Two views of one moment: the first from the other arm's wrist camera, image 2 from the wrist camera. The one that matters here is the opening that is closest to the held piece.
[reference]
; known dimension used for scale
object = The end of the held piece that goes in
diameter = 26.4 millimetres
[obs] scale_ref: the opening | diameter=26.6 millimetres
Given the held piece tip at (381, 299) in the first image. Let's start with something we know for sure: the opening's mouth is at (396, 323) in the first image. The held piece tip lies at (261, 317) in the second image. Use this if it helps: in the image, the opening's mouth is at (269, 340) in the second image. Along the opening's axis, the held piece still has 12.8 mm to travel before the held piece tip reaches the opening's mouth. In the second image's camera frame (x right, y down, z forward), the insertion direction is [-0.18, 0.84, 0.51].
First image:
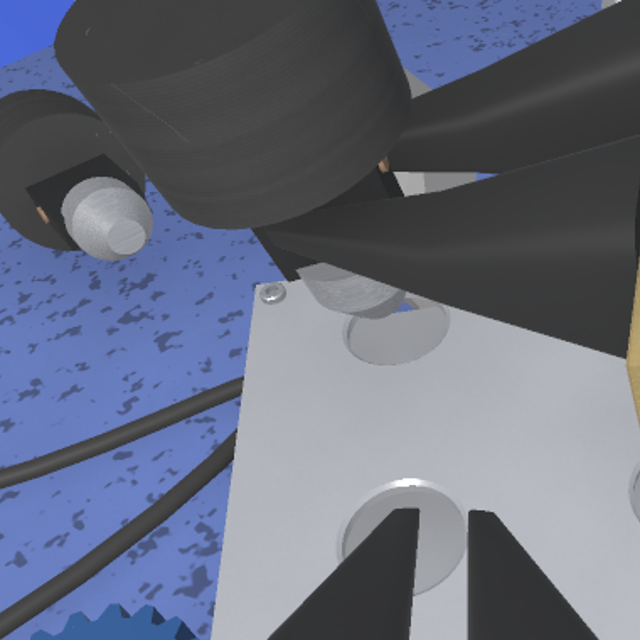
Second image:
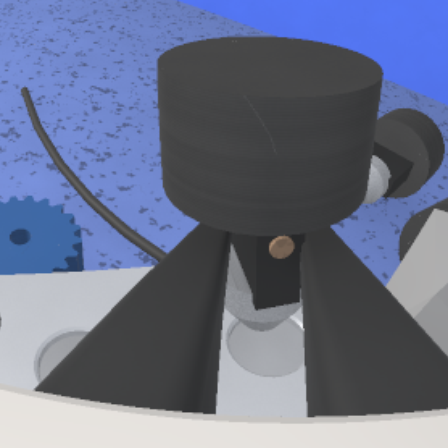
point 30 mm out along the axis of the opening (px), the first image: (368, 234)
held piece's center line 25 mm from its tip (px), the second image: (262, 254)
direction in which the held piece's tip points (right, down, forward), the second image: [-0.08, 0.91, 0.41]
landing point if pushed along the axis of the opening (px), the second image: (257, 339)
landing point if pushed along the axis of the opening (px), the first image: (392, 335)
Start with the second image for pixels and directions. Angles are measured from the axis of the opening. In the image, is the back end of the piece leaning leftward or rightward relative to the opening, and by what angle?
Leftward, 6°
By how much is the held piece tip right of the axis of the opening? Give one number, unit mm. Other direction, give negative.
-3.9
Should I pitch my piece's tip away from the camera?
Yes.
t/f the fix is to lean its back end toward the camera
true
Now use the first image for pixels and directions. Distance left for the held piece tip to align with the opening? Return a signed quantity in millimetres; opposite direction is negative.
-1.8
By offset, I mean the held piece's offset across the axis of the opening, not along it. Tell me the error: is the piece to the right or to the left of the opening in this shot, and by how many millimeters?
To the left, 1.8 millimeters
